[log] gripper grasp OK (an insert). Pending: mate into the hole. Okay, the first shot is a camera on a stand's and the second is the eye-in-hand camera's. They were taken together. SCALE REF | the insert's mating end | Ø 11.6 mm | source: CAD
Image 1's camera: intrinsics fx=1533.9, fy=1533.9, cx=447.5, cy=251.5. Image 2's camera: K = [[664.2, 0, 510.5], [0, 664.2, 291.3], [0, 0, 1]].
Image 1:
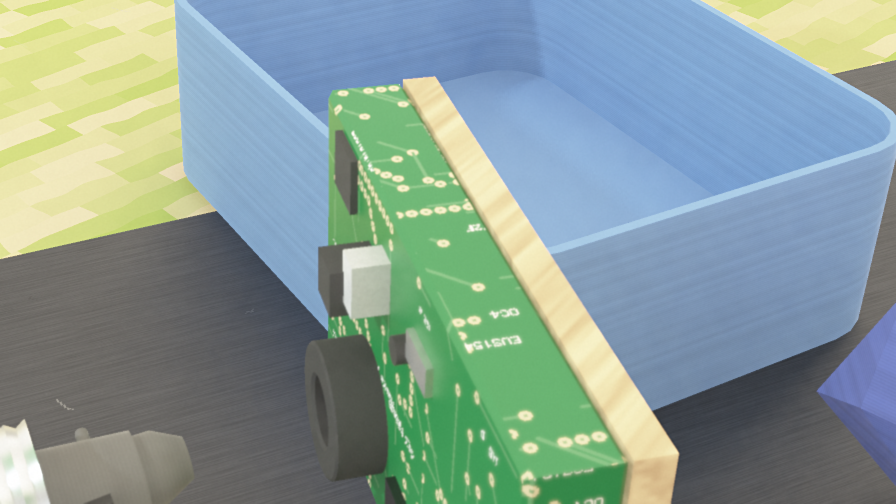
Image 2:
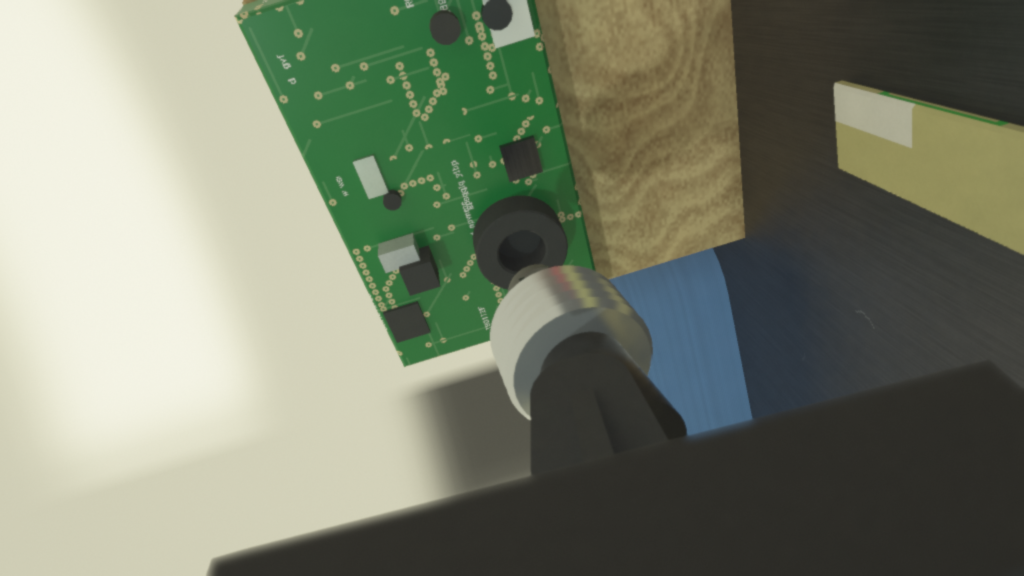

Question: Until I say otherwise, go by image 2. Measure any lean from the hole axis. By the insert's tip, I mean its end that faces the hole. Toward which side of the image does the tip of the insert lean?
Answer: Left
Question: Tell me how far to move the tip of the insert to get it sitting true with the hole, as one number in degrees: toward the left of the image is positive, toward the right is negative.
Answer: -6°
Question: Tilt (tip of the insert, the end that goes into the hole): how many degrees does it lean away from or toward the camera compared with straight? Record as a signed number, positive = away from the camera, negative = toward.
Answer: 6°
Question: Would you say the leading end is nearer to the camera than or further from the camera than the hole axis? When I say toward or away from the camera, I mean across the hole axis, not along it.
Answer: nearer
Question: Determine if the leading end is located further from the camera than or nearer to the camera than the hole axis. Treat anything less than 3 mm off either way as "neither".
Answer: nearer
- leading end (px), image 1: (187, 457)
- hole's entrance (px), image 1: (319, 411)
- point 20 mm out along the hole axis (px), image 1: (197, 430)
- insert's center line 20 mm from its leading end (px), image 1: (60, 498)
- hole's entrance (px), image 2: (522, 252)
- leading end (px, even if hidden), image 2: (529, 280)
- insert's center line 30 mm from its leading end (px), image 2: (572, 352)
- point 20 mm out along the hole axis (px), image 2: (537, 298)
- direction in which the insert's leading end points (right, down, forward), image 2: [-0.22, -0.43, 0.87]
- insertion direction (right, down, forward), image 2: [-0.15, -0.56, 0.82]
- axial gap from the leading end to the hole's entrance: 23 mm
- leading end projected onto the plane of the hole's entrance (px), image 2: (513, 230)
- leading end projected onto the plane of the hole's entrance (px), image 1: (329, 435)
